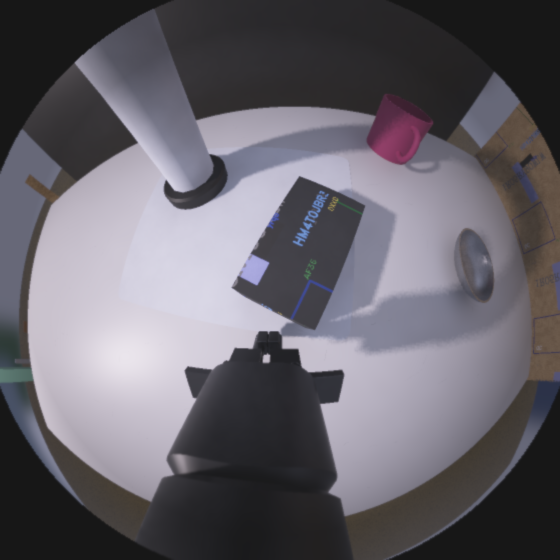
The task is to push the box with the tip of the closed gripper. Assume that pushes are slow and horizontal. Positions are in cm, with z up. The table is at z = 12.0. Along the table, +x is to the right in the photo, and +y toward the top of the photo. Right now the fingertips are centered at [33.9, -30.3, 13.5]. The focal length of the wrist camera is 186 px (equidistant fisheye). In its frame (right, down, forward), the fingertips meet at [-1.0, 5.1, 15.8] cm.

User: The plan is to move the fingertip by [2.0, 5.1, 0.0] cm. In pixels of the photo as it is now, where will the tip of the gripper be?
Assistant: [291, 280]

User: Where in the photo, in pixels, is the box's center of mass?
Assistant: [303, 250]

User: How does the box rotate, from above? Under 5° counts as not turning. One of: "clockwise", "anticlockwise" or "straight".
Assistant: straight
